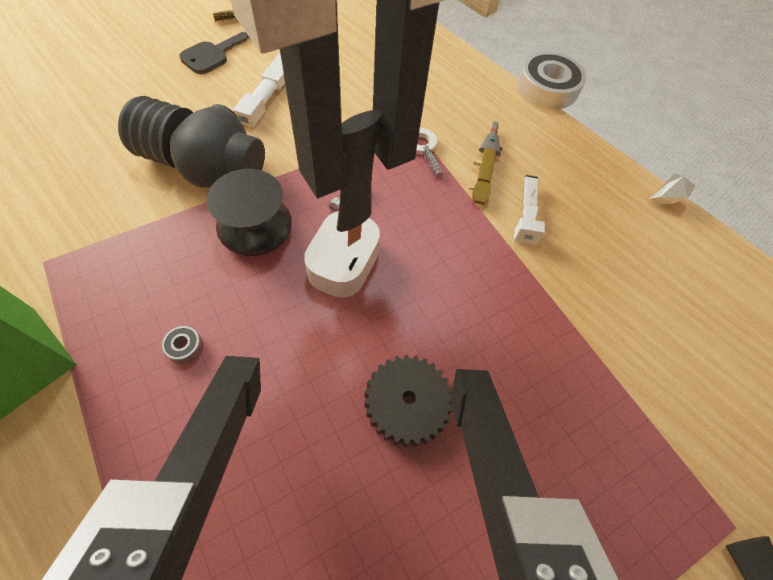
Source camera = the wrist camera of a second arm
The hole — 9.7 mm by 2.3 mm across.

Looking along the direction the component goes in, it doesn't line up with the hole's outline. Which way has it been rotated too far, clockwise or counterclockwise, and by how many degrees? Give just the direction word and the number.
clockwise 24

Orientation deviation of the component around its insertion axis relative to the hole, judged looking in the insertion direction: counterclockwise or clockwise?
clockwise

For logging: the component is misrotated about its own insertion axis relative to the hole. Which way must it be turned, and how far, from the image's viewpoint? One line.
counterclockwise 24 degrees

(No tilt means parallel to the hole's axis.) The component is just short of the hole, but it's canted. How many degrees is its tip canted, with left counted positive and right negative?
+2°

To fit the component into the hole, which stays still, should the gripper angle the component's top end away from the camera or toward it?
Angle the top end 5 degrees toward the camera.

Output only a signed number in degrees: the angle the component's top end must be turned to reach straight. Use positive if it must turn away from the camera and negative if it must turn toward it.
-5

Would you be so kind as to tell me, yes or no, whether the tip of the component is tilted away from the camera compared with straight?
No

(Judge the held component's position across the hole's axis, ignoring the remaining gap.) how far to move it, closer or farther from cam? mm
closer, 3.7 mm
